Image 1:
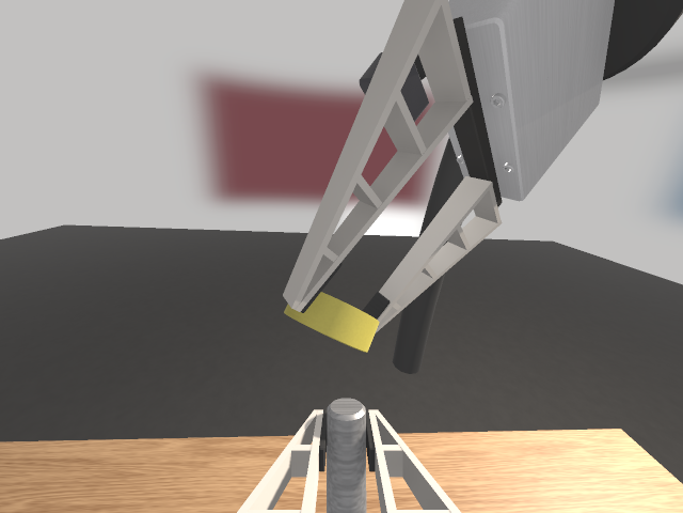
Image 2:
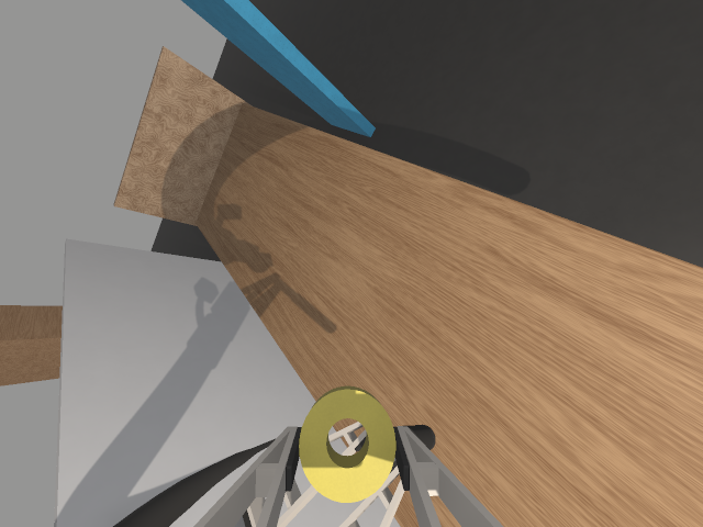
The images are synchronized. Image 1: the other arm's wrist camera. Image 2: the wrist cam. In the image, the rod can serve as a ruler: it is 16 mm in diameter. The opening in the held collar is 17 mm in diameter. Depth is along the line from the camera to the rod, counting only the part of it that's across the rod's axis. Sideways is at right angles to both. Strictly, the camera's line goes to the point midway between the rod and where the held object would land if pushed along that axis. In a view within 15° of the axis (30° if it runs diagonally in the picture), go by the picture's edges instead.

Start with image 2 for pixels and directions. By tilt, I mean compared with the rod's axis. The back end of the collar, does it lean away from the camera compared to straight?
No
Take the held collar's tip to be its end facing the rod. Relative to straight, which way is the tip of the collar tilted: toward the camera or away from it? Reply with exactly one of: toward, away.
away
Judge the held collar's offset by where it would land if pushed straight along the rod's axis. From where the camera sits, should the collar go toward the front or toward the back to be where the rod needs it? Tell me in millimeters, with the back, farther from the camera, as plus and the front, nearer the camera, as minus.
-3 mm
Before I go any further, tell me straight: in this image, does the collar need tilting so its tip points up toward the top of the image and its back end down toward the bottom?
No
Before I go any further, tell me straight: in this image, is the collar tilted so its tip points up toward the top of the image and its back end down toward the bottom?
Yes
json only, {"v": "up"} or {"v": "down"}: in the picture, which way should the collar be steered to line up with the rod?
{"v": "down"}
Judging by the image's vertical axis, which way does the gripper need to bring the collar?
Down
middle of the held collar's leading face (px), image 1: (325, 332)
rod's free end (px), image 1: (346, 405)
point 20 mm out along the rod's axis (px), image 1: (346, 356)
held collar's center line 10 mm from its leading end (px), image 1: (334, 310)
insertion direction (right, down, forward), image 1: [0.00, 1.00, -0.06]
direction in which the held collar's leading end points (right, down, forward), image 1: [-0.42, 0.88, -0.24]
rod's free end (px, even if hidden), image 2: (378, 449)
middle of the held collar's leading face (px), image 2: (347, 433)
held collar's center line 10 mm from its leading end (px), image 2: (347, 440)
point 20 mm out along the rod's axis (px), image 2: (365, 453)
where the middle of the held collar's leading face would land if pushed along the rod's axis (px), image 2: (369, 431)
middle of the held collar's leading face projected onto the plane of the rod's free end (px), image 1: (324, 404)
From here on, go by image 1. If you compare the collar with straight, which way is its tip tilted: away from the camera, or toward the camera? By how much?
Toward the camera, 11.7 degrees
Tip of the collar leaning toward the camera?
Yes
